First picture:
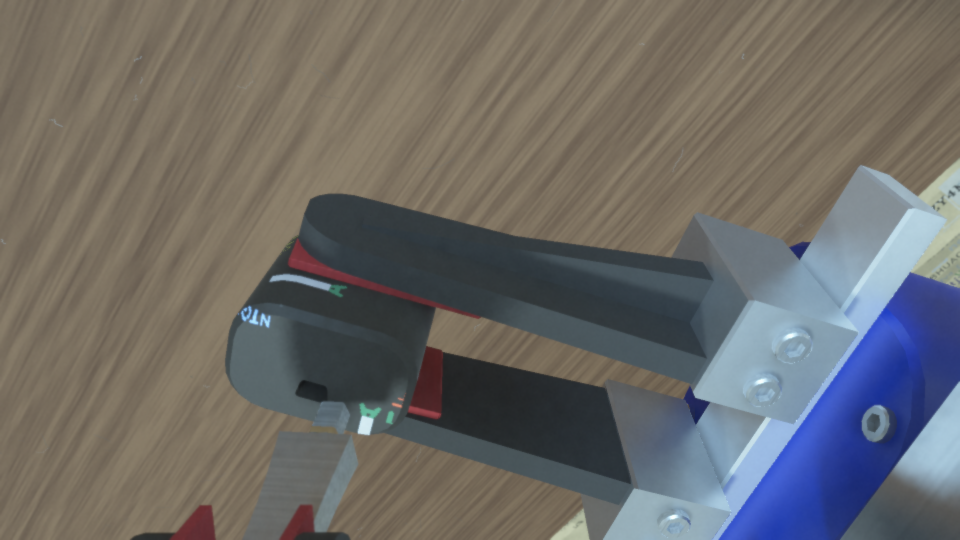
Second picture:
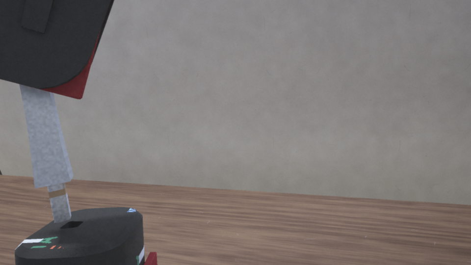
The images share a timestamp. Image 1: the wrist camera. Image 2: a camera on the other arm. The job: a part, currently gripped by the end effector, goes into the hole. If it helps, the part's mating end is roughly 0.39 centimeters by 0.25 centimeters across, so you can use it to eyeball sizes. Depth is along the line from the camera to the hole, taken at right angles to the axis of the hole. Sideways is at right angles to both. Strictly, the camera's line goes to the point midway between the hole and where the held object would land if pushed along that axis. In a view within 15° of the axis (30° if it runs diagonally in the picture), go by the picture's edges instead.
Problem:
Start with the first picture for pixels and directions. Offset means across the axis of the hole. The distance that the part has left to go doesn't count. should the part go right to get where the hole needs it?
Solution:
no
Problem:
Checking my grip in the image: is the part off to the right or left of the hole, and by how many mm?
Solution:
Right, 3.5 mm
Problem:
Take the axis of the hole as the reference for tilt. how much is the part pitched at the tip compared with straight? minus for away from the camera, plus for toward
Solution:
+8°
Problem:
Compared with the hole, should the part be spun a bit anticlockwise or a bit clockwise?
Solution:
clockwise
